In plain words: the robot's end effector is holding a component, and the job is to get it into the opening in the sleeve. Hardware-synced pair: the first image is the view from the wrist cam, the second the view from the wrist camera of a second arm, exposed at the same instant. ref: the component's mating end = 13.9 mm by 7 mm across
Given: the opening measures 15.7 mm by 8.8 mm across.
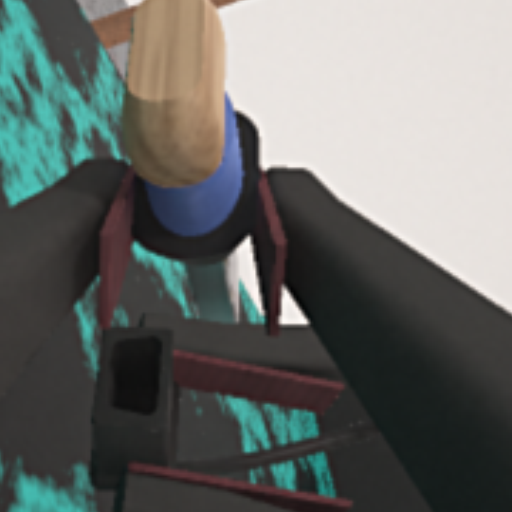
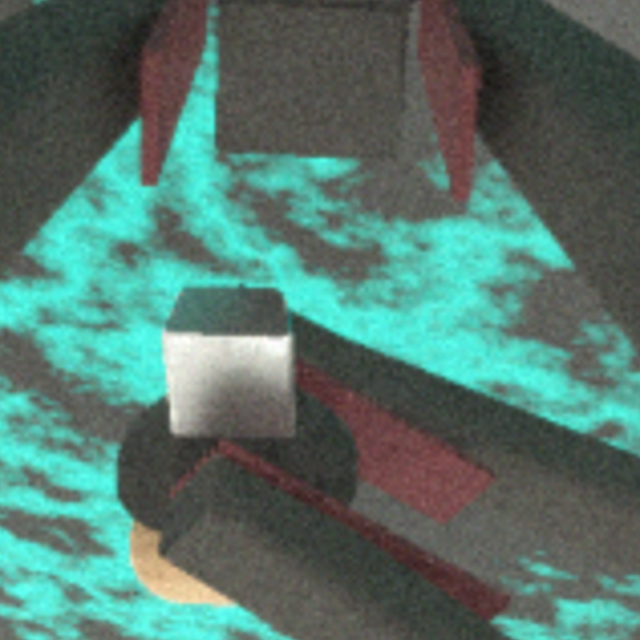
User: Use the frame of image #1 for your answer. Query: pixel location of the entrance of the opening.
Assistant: [134, 373]
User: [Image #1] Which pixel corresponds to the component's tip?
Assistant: [218, 290]
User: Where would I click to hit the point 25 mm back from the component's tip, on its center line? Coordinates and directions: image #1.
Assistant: [198, 191]
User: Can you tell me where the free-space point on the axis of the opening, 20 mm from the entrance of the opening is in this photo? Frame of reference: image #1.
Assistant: [132, 305]
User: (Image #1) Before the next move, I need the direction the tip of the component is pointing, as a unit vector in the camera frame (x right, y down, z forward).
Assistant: [0.13, 0.65, 0.75]
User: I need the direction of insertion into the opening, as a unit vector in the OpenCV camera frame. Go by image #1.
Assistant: [-0.04, 0.67, 0.74]
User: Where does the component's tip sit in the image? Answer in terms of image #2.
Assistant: [229, 310]
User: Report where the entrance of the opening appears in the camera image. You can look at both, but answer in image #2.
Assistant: [308, 126]
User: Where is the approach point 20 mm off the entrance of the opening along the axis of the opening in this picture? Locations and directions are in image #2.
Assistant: [303, 268]
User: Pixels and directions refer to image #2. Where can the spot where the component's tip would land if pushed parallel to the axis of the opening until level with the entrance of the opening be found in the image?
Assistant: [230, 196]
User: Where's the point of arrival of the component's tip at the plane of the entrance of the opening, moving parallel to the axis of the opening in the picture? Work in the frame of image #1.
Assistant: [214, 340]
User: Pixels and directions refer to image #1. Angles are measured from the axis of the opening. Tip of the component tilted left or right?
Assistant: Right
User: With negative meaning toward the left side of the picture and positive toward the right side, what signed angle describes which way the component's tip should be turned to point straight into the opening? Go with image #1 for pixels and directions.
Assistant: -10°
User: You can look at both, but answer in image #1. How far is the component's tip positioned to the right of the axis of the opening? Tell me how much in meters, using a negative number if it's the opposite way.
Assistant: 0.014
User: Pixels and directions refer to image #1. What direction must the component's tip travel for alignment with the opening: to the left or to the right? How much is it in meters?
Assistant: 0.014 m left
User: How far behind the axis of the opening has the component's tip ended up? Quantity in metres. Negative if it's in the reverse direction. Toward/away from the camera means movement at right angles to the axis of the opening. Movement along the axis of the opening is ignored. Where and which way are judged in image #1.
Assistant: 0.007
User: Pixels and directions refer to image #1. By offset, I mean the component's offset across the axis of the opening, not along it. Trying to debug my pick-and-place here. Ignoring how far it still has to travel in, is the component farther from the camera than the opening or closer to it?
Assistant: Farther
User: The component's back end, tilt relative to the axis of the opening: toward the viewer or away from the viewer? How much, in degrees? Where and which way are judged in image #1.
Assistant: 1 degree toward
